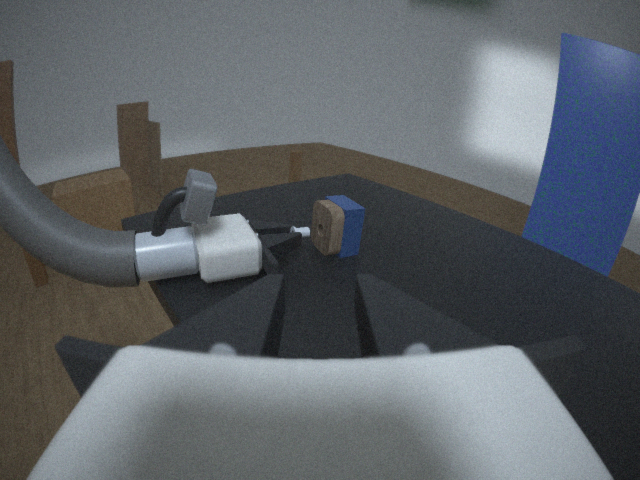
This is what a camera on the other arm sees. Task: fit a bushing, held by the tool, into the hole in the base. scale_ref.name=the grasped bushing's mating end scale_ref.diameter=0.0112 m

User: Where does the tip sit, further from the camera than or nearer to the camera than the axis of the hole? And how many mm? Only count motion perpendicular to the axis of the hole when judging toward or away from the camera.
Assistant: Can't tell exactly from this view: probably between 4.0 mm nearer and 7.0 mm further. A closer look or another angle would help.
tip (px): x=307, y=231
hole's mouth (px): x=320, y=230
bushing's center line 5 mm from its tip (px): x=303, y=232
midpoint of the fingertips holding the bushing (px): x=297, y=234
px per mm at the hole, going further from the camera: 0.4
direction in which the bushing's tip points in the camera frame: [0.87, -0.12, 0.47]
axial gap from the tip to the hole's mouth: 16.1 mm
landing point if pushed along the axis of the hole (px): x=320, y=230
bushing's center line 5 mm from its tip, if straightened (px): x=303, y=232
